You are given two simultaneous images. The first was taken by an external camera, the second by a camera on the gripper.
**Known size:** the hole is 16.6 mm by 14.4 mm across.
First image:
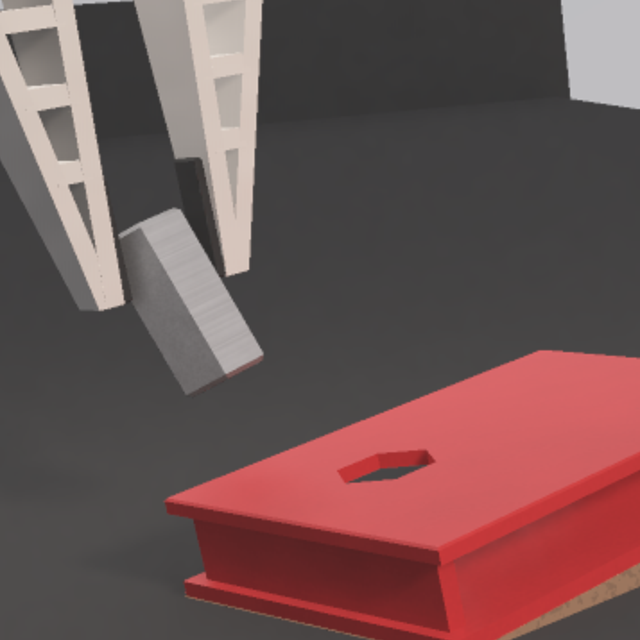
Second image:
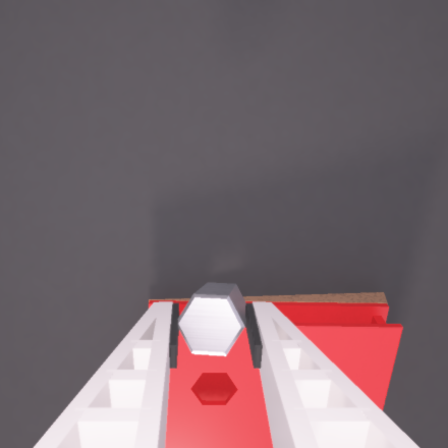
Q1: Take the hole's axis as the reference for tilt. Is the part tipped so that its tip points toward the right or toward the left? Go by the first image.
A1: Its tip points toward the right.

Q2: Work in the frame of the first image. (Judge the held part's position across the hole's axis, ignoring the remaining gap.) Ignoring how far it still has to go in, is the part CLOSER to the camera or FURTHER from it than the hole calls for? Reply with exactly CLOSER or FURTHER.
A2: FURTHER

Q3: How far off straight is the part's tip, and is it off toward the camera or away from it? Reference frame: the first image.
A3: 13°, toward the camera

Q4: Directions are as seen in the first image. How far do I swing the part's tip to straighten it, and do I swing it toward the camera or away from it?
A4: 13°, away from the camera

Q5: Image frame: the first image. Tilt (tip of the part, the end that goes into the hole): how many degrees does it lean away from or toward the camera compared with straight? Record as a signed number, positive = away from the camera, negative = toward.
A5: -13°

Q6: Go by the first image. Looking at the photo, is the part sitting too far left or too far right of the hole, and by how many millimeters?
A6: Too far left, 21.7 mm

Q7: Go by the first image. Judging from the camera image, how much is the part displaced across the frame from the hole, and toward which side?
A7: 21.7 mm toward the left

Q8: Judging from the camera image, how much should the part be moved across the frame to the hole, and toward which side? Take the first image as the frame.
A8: 21.7 mm toward the right
